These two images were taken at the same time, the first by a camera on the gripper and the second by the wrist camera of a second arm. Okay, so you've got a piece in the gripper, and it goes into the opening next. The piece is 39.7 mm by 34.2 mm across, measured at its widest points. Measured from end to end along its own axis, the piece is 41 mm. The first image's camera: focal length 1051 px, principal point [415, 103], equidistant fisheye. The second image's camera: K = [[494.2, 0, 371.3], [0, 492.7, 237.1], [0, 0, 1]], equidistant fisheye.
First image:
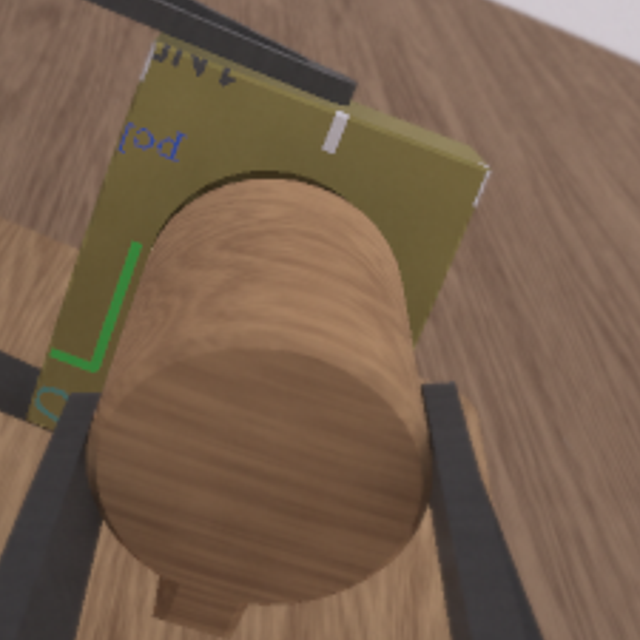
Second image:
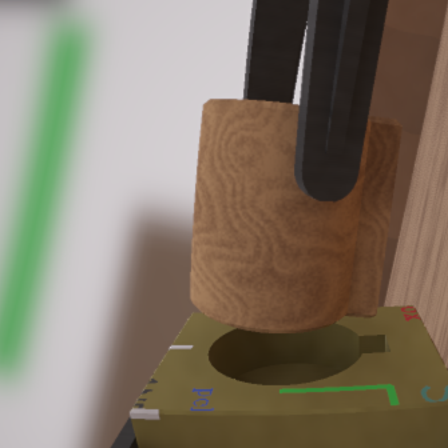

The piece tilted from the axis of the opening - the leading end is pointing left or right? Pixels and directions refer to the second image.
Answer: left
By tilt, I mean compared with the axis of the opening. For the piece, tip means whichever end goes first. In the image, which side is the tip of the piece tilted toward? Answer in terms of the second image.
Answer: Left
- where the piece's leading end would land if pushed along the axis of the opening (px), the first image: [271, 271]
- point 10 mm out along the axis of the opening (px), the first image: [267, 313]
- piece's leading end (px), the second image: [269, 303]
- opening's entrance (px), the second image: [285, 347]
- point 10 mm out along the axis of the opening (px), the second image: [282, 305]
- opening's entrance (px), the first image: [266, 289]
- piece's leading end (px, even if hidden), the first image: [272, 296]
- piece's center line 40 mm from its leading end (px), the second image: [287, 113]
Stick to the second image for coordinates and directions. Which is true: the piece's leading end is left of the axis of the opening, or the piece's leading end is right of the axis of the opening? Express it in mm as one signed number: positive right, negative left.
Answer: -3
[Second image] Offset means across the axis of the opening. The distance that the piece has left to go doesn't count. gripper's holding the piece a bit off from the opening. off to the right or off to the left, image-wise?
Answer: to the left
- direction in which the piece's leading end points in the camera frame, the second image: [-0.13, 0.97, 0.20]
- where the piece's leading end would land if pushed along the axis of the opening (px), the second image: [273, 347]
